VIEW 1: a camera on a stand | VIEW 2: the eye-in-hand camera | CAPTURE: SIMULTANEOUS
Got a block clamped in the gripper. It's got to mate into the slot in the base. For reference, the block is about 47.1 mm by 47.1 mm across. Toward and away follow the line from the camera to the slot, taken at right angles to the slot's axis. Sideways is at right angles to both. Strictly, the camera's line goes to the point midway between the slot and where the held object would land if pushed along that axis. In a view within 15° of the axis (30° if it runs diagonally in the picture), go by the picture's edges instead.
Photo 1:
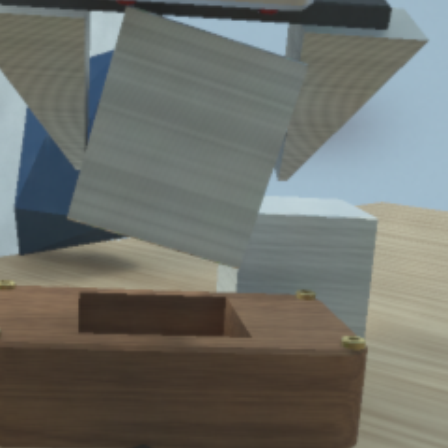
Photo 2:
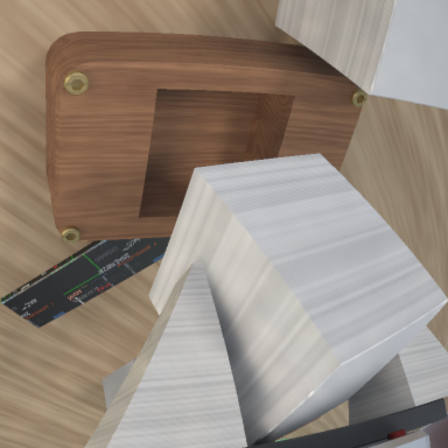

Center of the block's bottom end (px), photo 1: (153, 226)
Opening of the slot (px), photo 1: (159, 313)
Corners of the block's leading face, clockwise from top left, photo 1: (79, 188), (224, 231), (239, 270), (66, 219)
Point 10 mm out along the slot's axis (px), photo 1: (161, 280)
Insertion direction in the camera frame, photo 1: [-0.06, 0.97, 0.25]
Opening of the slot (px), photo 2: (216, 158)
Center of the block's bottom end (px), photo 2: (235, 225)
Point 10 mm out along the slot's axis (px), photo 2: (228, 176)
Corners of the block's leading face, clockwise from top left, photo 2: (193, 166), (318, 152), (261, 264), (147, 294)
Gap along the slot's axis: 27 mm
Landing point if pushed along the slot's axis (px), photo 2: (204, 170)
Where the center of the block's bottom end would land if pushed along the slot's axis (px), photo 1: (148, 317)

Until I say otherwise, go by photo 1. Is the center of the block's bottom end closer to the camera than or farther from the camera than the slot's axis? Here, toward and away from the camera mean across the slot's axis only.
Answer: Closer

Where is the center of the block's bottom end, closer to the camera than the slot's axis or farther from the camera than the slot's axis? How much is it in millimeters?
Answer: 5 mm closer

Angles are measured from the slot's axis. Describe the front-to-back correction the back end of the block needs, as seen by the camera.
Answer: Leaning away from the camera

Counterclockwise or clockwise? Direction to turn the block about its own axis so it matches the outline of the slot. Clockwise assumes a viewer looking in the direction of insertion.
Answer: Counterclockwise

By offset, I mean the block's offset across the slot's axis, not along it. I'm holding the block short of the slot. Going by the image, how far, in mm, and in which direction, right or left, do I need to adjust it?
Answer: 3 mm, right

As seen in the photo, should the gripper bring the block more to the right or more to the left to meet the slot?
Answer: It should bring it more to the right.
